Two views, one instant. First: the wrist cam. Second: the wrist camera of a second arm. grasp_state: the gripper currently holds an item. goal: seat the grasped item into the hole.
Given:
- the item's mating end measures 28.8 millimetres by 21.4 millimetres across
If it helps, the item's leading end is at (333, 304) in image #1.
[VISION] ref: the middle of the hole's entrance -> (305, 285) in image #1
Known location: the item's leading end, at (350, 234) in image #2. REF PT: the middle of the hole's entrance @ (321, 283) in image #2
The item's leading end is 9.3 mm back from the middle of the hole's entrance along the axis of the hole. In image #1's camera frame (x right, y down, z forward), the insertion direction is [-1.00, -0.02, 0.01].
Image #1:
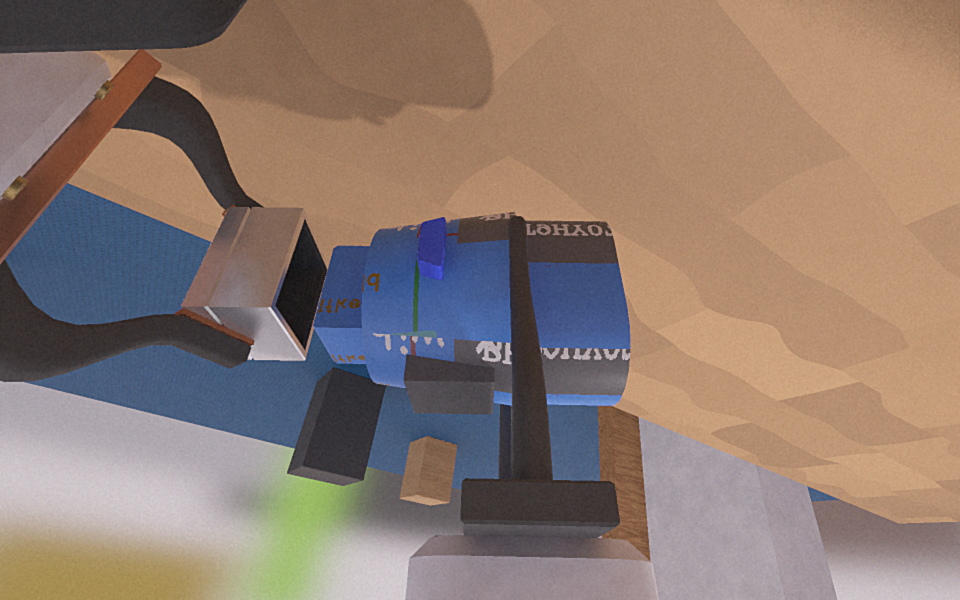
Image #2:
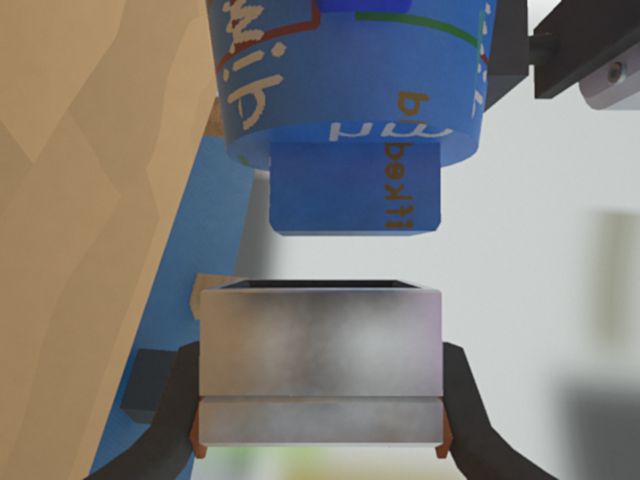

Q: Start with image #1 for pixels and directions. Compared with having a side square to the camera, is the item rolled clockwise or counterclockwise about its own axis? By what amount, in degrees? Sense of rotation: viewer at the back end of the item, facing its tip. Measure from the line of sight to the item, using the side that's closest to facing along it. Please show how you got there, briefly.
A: Across its tip, its midline runs from (323, 344) to (341, 269)
Square to the camera, that would run from (332, 349) to (334, 259)
So it's rolled about 33° clockwise
Answer: 33° clockwise
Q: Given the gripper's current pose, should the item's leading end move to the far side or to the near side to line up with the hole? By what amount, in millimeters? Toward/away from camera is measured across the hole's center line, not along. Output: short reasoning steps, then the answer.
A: Image #1: tip at (333, 304), hole at (305, 285)
Image #2: tip at (350, 234), hole at (321, 283)
Let g be the gap along the axis, d the offset away from image #1's camera, and s the offset downward in image #1
s ≈ 5.9 mm
In image #1 it looks 8.0 mm out along the axis: 0.93 g + 0.37 d - 0.01 s = 8.0
In image #2 it looks 5.6 mm across the axis (right is positive): -0.58 d + 0.81 s = 5.6
Solving: g = 9.2 mm, d = -1.4 mm
Answer: 1.4 mm to the far side
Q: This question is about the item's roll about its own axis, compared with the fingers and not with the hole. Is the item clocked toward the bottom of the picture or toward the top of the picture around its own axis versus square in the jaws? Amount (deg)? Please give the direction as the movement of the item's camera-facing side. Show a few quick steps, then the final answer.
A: Across its tip, its midline runs from (323, 344) to (341, 269)
Square in the fingers, that would run from (323, 344) to (341, 269)
So it's rolled about 0°
Answer: 0°
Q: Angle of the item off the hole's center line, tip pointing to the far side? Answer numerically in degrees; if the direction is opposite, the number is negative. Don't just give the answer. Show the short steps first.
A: If it were straight, the item would be seen about 71° from end-on
It's seen about 71° from end-on
Its back end leans 71 - 71 = 0°
Answer: 0
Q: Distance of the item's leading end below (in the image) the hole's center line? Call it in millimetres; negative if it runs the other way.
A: 5.9
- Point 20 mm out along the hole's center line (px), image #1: (370, 286)
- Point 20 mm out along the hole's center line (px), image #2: (321, 176)
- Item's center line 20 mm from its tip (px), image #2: (349, 130)
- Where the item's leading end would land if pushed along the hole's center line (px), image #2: (350, 282)
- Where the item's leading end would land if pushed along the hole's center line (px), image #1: (302, 304)
